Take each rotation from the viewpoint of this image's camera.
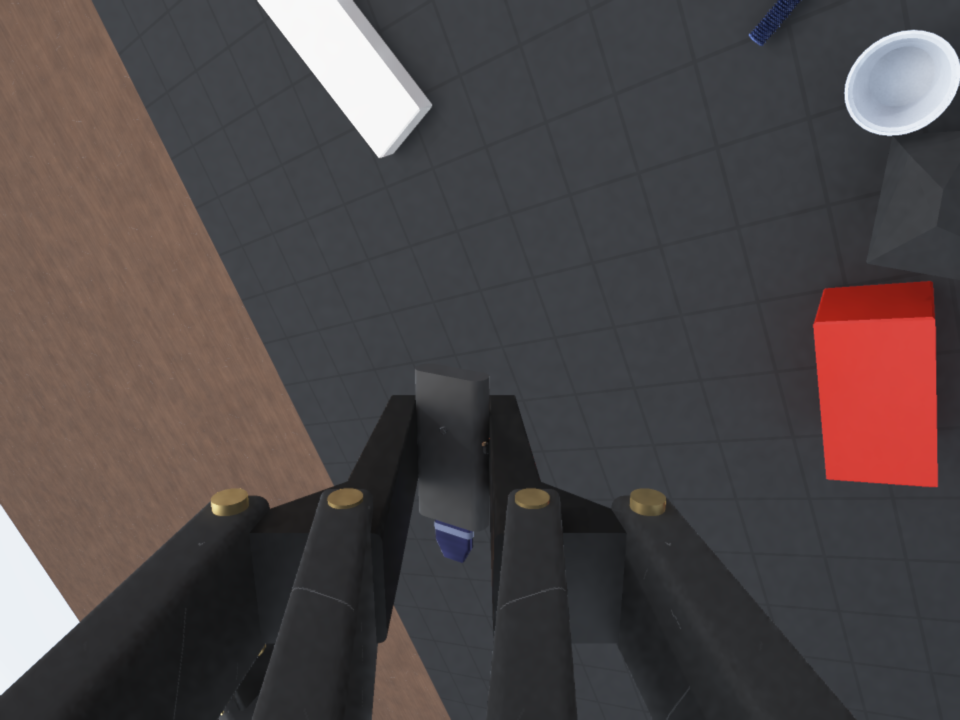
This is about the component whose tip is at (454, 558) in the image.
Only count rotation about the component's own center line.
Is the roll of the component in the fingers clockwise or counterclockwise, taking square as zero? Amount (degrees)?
Clockwise, 30.3°

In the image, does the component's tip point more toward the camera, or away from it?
Away

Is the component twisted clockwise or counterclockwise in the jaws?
Clockwise
